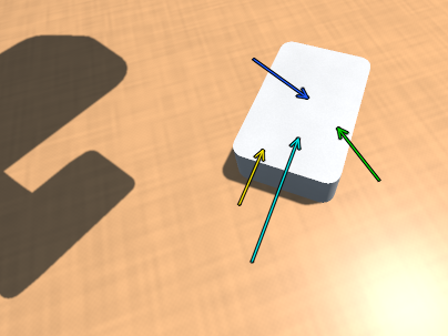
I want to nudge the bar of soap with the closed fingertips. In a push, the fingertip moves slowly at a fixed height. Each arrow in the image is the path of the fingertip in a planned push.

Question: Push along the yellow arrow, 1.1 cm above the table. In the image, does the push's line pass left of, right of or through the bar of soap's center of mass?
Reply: Left of it

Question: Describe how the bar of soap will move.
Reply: It slides, and turns clockwise by about 10° (seen from above).
